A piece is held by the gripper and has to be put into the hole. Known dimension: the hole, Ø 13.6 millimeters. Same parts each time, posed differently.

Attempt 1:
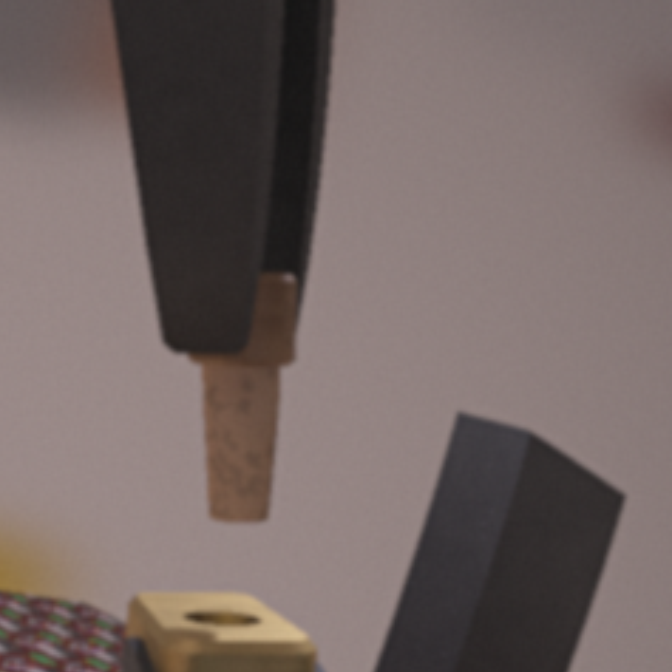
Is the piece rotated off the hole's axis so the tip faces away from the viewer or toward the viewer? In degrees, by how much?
away, 6°
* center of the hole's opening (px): (222, 618)

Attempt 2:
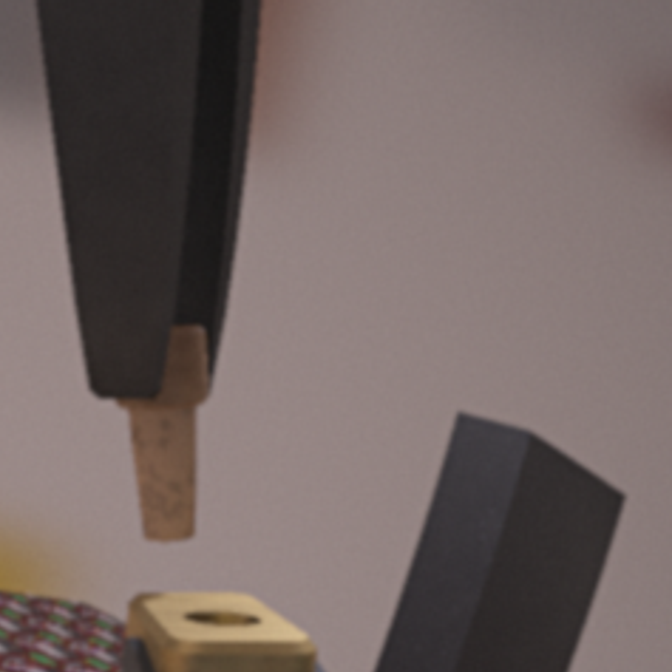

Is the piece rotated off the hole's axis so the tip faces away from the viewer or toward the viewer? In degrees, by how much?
away, 7°
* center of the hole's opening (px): (222, 618)

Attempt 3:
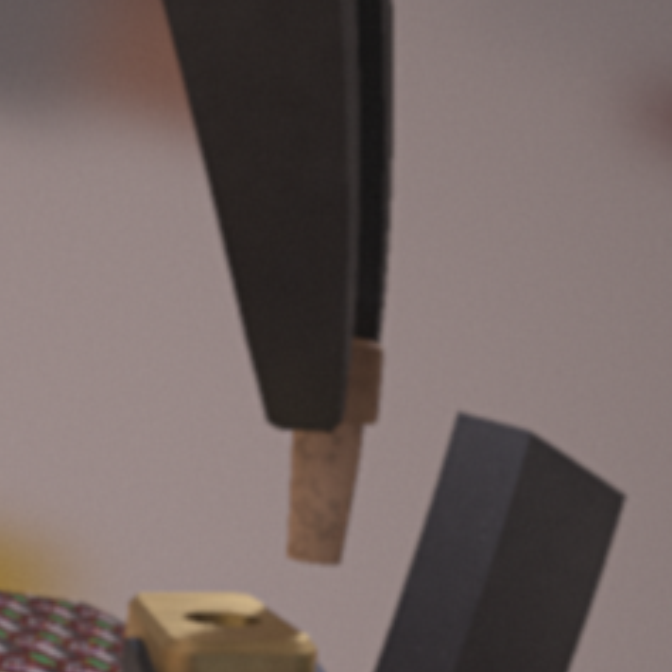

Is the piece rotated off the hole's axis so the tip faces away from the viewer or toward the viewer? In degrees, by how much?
0°
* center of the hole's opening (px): (222, 618)

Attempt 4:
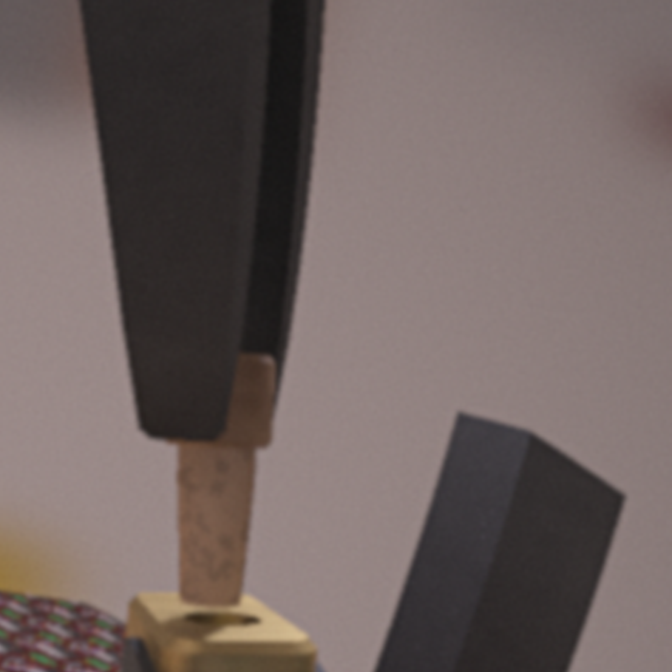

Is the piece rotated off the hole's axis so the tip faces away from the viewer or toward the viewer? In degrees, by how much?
0°
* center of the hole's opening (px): (222, 618)
